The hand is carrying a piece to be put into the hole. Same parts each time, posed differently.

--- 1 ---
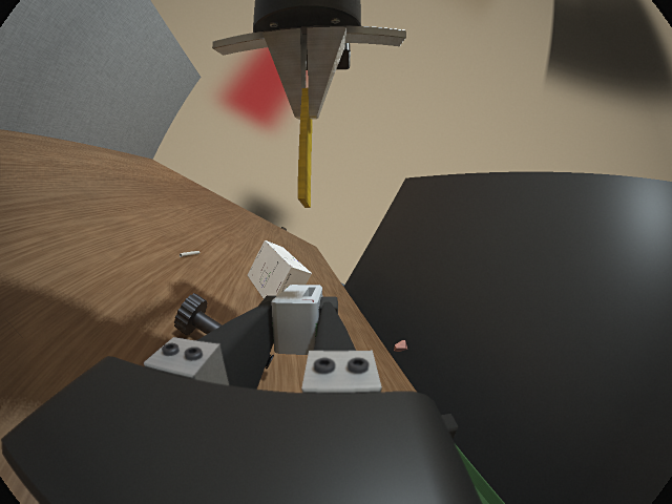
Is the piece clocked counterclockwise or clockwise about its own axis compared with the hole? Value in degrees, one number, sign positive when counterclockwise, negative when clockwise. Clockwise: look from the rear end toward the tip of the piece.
0
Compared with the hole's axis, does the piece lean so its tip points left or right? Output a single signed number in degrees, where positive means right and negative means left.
0
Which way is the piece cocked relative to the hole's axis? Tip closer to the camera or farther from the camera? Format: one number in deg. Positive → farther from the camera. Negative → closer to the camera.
0

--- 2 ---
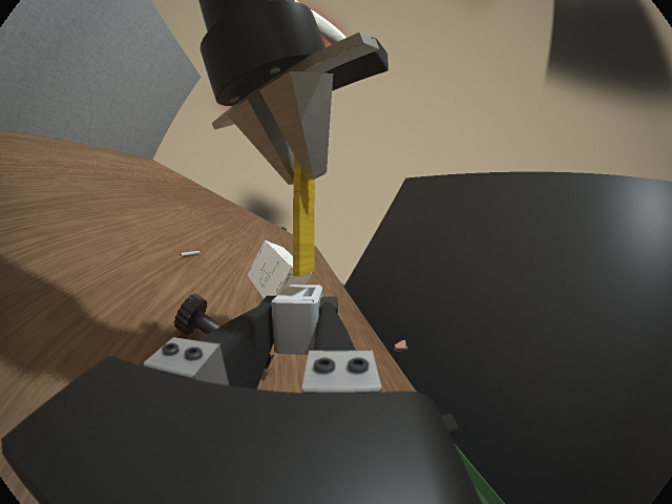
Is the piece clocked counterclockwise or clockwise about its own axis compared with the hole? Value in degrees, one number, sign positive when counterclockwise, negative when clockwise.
-10
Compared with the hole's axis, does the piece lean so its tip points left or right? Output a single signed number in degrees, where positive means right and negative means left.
0
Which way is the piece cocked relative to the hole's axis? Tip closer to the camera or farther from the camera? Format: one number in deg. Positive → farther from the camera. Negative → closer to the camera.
0

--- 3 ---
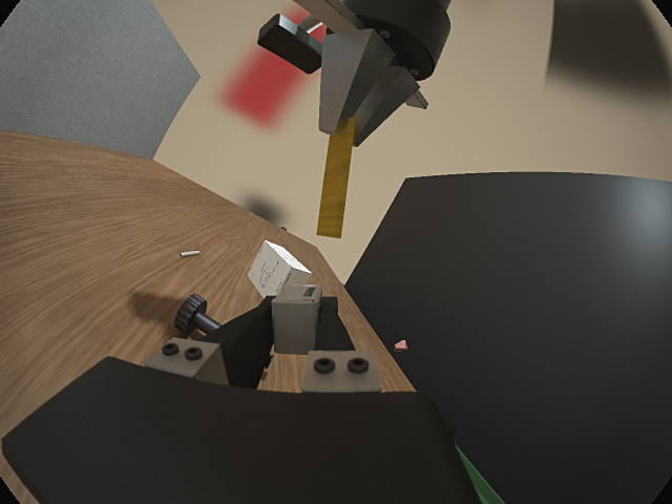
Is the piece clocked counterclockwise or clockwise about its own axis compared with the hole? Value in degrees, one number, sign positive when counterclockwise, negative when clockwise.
21
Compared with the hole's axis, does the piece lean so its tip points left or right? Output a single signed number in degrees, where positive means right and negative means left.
-7
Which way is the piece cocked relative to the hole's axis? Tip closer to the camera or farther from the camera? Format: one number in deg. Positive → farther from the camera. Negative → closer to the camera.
3

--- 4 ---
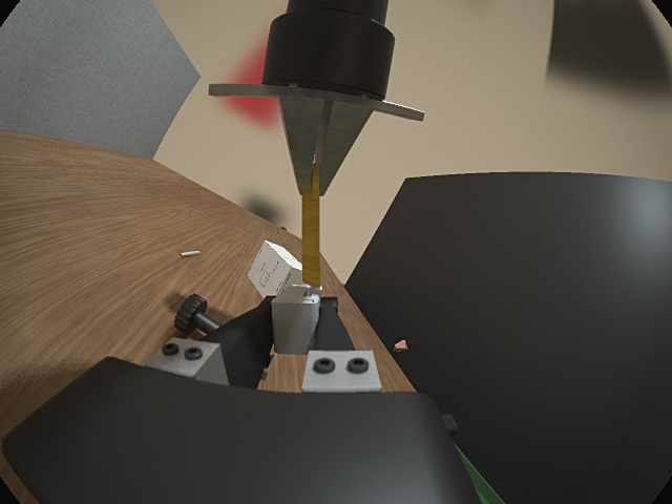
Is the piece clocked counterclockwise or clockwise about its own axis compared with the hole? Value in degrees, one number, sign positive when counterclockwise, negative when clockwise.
19
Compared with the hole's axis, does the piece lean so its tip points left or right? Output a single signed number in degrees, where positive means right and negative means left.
1
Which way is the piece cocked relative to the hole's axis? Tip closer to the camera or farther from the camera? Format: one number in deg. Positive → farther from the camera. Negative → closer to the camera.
0

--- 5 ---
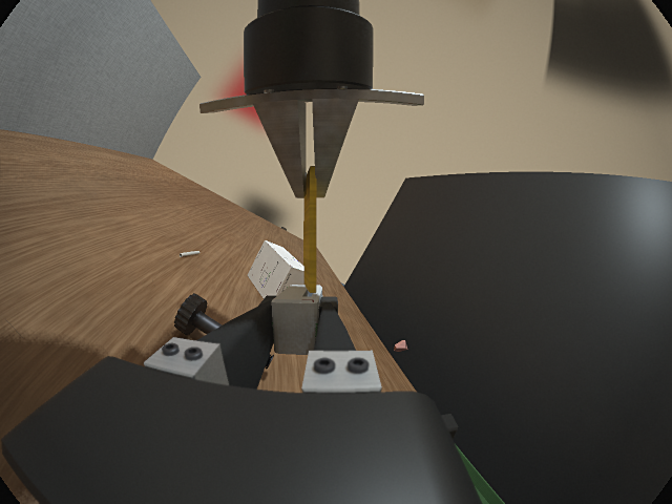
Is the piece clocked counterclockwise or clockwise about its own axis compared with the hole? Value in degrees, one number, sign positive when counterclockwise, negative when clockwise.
13
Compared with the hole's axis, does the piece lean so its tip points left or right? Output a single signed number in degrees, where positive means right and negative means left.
0
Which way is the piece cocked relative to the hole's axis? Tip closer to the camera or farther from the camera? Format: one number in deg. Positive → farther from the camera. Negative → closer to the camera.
1

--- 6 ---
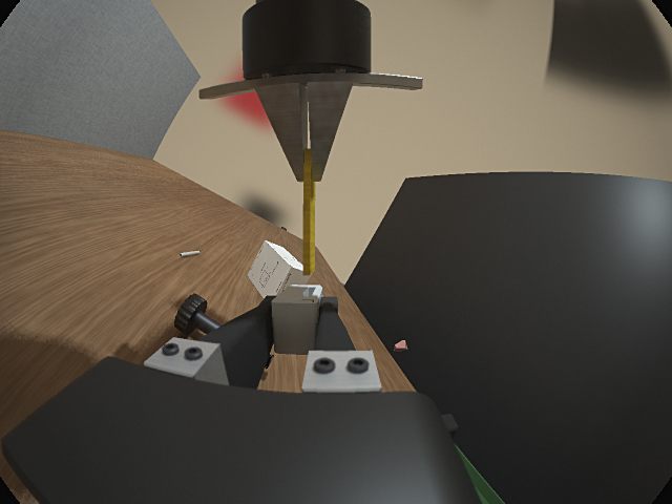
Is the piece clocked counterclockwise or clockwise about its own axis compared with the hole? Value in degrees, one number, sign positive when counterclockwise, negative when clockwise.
0
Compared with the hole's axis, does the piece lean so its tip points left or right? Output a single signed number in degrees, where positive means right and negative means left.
0
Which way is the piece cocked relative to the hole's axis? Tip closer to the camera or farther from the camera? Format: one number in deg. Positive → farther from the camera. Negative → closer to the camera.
0
